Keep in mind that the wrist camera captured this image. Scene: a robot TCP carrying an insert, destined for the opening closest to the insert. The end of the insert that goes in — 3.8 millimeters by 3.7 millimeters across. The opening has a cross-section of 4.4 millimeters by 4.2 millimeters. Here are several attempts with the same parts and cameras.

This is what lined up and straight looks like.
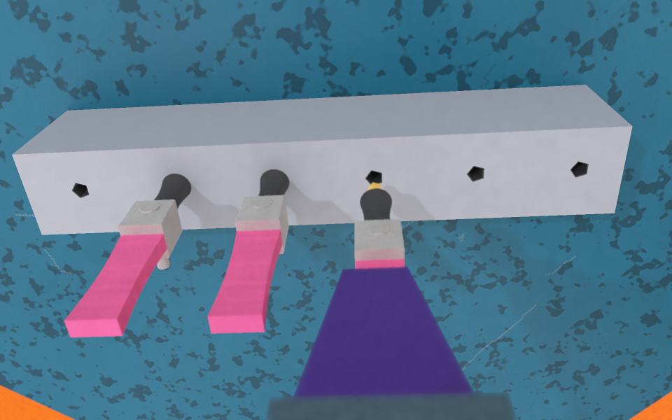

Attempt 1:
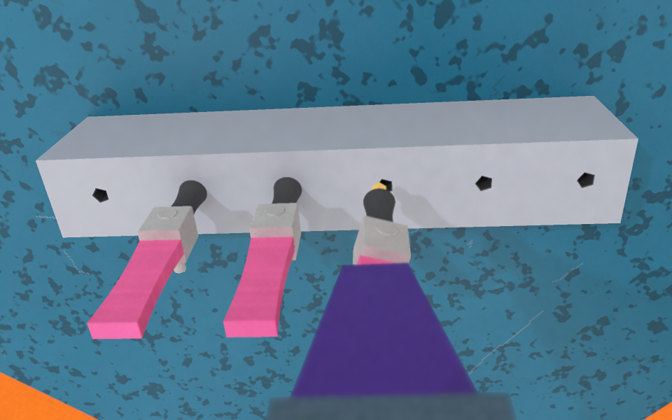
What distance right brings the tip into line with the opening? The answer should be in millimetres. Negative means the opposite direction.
2
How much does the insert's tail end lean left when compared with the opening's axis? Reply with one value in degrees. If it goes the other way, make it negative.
0
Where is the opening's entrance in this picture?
(384, 186)
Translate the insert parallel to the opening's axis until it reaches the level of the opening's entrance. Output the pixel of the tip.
(378, 173)

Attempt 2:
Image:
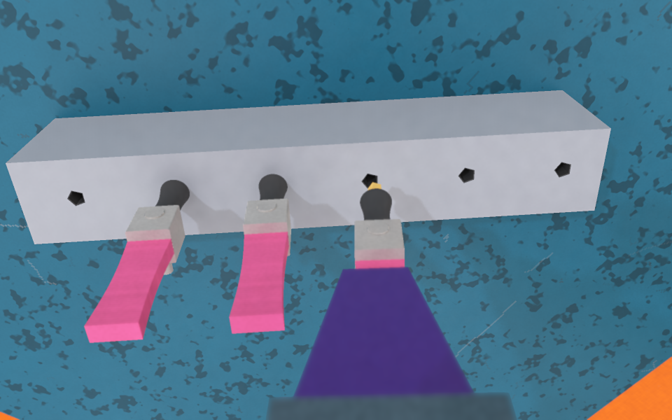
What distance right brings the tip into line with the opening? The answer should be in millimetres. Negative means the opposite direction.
-1
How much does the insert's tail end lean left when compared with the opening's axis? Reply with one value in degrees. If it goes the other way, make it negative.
4
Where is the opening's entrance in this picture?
(370, 181)
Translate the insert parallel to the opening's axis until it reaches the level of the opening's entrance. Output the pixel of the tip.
(371, 171)

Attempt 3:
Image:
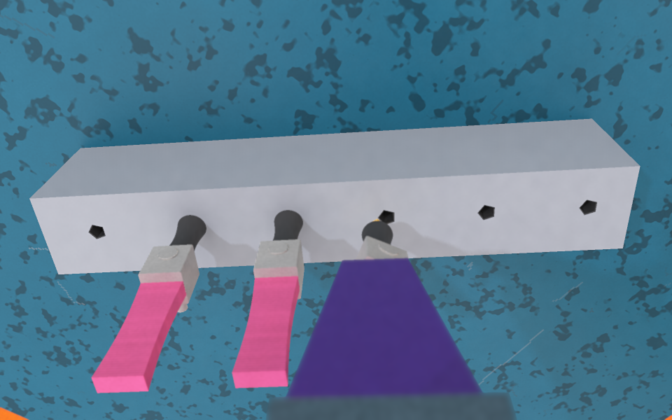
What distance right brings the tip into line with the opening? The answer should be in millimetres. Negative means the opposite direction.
3
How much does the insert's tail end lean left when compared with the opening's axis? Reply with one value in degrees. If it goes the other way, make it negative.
0
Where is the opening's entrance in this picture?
(386, 217)
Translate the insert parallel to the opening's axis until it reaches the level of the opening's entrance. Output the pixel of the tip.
(376, 217)

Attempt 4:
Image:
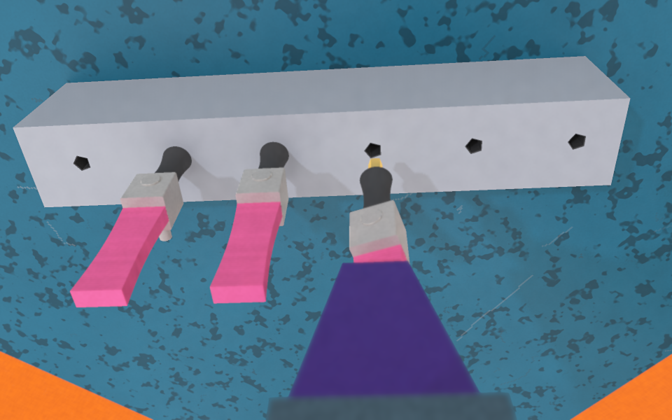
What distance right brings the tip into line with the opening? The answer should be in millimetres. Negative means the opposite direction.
0
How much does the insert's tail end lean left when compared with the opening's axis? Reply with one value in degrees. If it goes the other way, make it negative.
0
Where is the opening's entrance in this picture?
(373, 150)
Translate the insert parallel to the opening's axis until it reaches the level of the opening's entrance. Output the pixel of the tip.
(374, 144)

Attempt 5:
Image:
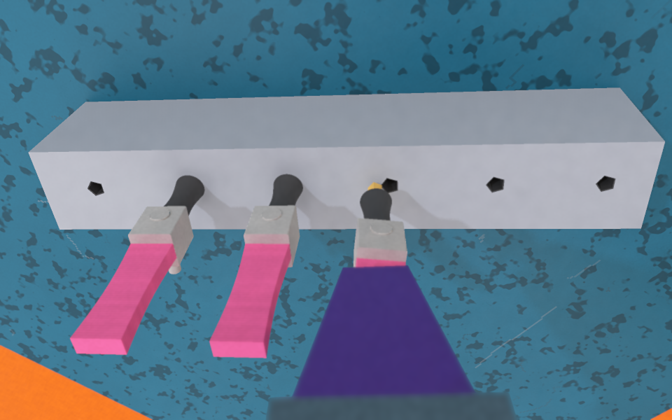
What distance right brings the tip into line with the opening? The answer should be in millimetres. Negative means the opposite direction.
4
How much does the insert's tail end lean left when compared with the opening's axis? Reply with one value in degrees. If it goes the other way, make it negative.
-3
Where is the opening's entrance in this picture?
(389, 185)
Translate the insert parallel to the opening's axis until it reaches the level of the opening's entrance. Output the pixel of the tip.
(375, 185)

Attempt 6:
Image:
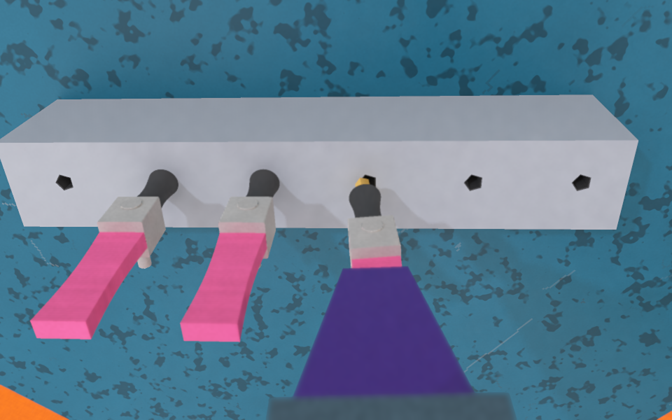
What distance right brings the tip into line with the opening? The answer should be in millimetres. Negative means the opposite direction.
1
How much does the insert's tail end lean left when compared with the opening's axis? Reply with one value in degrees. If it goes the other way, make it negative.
-6
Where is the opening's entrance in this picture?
(368, 182)
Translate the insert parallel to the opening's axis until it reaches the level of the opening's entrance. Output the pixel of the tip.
(362, 182)

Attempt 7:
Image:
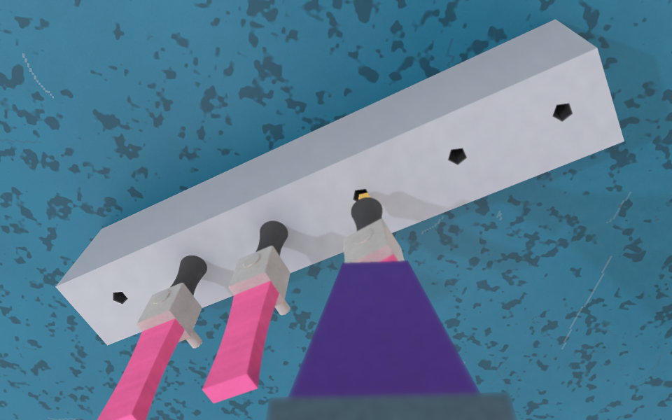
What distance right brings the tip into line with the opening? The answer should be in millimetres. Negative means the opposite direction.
-1
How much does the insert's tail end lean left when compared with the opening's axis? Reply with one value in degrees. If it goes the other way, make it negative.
-5
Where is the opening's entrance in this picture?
(361, 196)
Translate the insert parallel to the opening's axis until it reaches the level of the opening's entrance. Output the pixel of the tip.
(364, 194)
